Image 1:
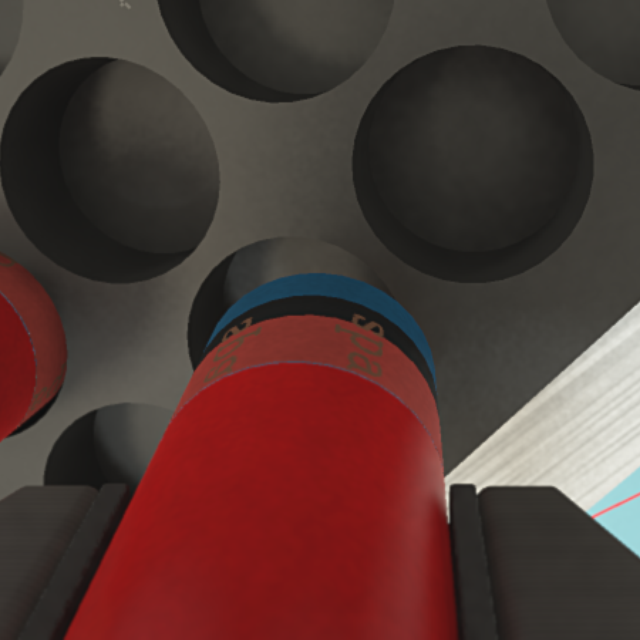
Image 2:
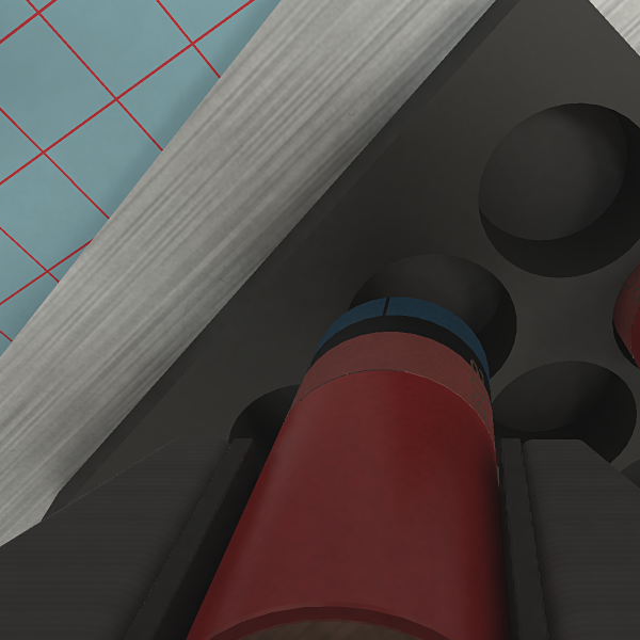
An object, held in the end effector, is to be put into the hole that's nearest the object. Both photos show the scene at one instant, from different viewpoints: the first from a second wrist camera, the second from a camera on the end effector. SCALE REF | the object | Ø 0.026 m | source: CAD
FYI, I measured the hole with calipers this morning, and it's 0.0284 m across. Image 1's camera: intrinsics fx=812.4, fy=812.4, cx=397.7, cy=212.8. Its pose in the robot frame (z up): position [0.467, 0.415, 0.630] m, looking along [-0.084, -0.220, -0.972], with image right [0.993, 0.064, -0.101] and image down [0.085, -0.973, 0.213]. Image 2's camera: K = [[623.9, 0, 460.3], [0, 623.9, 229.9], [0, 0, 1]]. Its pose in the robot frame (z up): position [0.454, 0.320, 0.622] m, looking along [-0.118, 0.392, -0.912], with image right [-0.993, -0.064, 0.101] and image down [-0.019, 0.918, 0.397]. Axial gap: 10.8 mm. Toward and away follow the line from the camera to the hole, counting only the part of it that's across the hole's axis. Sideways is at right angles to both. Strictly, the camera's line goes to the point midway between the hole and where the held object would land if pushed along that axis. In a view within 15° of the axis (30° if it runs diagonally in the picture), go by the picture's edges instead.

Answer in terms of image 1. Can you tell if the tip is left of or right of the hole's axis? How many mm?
4.4 mm right
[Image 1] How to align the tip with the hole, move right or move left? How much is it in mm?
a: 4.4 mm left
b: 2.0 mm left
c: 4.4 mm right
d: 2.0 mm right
a
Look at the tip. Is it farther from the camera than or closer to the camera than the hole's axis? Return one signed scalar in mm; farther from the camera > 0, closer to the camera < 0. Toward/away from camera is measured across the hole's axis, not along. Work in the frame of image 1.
-2.9
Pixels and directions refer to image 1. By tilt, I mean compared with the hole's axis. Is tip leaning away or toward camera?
toward
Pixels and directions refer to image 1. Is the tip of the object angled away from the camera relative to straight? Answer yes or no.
no
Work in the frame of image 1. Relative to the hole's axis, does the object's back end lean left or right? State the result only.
Right
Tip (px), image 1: (319, 378)
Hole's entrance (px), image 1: (296, 345)
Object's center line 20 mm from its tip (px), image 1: (299, 491)
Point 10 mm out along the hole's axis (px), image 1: (276, 377)
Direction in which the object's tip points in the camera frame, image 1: [0.00, -0.31, 0.95]
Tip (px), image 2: (401, 376)
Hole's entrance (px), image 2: (431, 331)
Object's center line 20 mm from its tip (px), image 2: (385, 466)
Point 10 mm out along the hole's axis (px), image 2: (435, 368)
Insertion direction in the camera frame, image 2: [-0.10, -0.40, 0.91]
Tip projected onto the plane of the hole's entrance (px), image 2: (400, 336)
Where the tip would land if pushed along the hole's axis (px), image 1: (336, 343)
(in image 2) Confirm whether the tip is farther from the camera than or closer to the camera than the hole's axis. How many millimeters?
0.4 mm farther
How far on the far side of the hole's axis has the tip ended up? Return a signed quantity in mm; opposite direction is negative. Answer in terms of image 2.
0.4
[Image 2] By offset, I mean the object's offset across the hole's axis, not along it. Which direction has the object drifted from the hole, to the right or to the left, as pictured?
It has drifted to the left.
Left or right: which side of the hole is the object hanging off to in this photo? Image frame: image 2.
left
